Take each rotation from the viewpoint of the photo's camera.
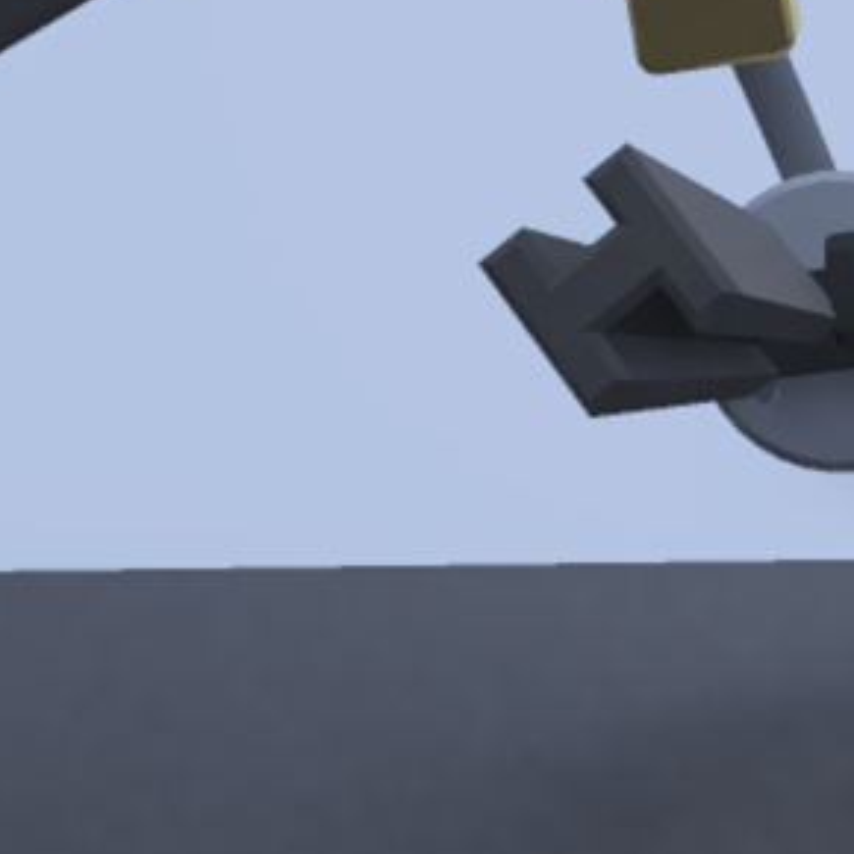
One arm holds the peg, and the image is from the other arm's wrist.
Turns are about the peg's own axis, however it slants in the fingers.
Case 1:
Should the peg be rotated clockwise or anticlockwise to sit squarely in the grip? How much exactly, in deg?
clockwise, 31 degrees
